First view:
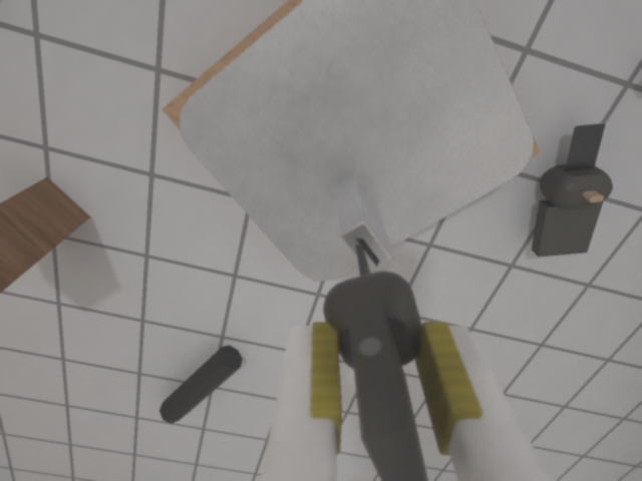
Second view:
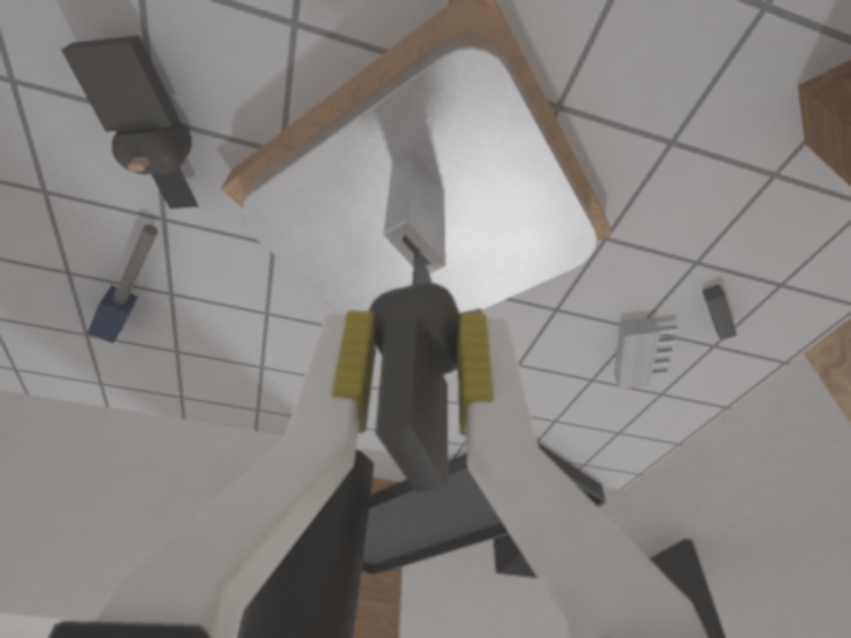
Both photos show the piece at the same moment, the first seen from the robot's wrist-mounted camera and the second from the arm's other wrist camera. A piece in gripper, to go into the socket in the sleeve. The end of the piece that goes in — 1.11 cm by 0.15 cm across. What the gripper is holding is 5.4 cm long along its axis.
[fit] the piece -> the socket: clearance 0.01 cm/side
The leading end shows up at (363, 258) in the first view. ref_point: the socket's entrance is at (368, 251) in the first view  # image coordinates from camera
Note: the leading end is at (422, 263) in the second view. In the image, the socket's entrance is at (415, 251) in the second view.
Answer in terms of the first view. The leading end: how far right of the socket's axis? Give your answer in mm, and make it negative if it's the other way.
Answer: -2
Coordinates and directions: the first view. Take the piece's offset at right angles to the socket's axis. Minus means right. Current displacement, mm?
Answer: 2 mm
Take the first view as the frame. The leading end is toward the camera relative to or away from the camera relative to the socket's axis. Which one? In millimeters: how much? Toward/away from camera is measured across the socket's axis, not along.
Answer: 1 mm toward
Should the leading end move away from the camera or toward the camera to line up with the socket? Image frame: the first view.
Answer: away
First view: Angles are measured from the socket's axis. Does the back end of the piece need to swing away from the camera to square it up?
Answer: No
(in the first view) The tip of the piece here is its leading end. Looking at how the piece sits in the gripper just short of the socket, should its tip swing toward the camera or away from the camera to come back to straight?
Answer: Its tip should swing 2° away from the camera.
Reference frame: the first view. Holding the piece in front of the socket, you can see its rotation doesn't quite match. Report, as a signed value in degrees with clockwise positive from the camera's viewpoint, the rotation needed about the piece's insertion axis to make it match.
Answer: -17 degrees
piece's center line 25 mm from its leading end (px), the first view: (375, 326)
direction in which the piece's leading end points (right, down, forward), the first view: [0.00, -0.52, 0.85]
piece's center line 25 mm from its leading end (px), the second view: (419, 336)
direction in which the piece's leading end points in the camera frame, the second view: [0.02, -0.69, 0.72]
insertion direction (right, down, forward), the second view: [0.02, -0.72, 0.70]
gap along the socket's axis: 4 mm
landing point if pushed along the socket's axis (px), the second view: (422, 252)
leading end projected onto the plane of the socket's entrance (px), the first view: (362, 250)
